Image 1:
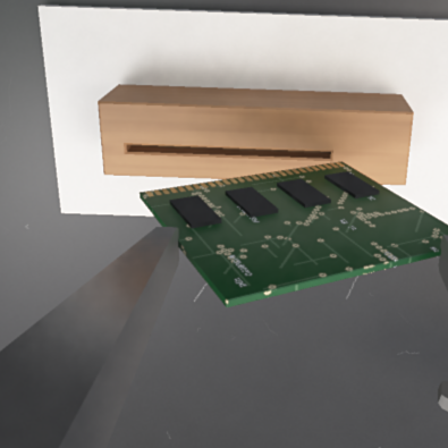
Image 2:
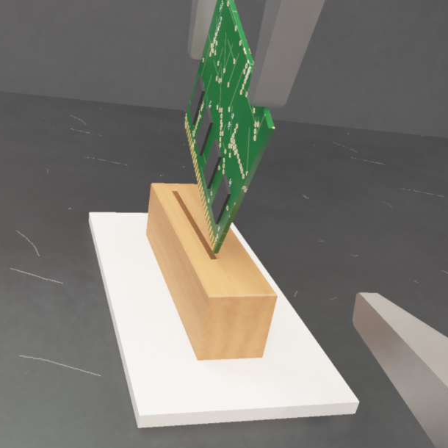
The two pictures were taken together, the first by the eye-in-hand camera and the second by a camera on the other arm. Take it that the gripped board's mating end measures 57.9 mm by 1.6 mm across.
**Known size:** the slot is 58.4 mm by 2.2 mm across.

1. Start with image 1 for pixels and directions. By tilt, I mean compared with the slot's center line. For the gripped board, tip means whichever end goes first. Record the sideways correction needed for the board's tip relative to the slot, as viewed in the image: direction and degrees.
Right, 28°
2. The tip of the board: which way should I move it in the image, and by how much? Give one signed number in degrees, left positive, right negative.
-28°
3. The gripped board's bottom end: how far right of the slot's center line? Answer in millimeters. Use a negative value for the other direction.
6.8
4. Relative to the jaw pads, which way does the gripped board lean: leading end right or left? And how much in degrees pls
29 degrees left
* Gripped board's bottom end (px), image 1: (247, 178)
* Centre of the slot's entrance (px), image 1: (228, 152)
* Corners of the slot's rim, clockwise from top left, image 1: (127, 144), (329, 152), (329, 159), (127, 152)
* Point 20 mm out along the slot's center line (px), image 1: (220, 175)
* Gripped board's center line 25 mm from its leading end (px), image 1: (291, 213)
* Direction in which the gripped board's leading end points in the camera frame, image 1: [-0.46, -0.39, 0.80]
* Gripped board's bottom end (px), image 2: (199, 183)
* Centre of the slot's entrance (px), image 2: (192, 220)
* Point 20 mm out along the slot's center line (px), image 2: (200, 168)
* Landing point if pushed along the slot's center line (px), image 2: (192, 228)
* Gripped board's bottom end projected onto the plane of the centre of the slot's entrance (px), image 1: (251, 158)
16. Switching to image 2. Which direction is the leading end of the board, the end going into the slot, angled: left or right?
left
